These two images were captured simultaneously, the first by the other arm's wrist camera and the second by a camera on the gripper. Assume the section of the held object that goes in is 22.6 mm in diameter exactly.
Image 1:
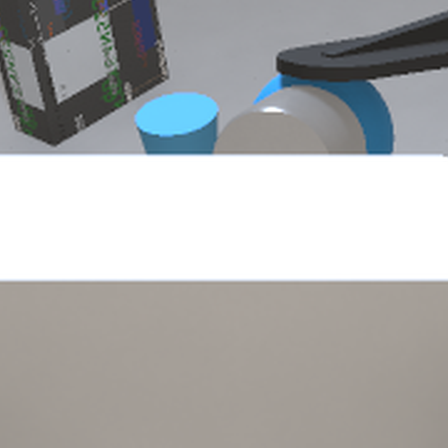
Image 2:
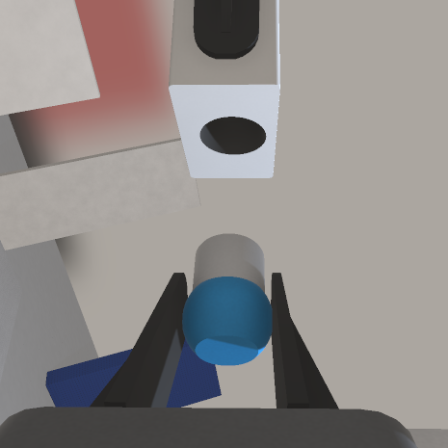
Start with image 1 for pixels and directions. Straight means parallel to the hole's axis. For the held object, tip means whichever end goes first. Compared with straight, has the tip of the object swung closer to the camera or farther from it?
farther
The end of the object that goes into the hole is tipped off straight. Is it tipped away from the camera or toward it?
away
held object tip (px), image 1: (272, 173)
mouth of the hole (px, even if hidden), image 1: (229, 276)
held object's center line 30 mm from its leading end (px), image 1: (327, 131)
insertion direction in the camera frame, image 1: [0.00, 0.33, -0.94]
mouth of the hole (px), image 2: (233, 136)
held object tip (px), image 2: (229, 255)
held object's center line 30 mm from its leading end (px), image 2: (227, 334)
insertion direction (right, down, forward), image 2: [0.01, -0.96, 0.29]
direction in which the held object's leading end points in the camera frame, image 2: [0.00, -0.80, 0.60]
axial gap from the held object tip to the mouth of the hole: 48 mm
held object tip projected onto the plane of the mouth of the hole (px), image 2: (232, 128)
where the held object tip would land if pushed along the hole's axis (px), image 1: (270, 276)
